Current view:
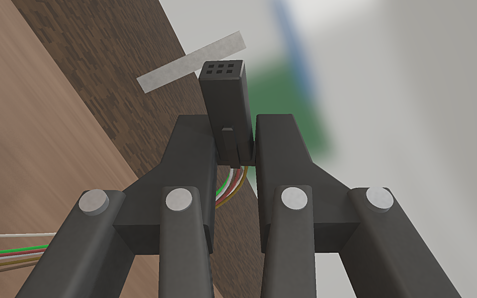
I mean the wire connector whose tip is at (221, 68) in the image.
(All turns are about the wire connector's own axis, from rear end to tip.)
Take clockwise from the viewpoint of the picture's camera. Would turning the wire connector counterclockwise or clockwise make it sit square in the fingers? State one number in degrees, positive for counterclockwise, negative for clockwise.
8
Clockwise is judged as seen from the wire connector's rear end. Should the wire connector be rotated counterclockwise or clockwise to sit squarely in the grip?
clockwise
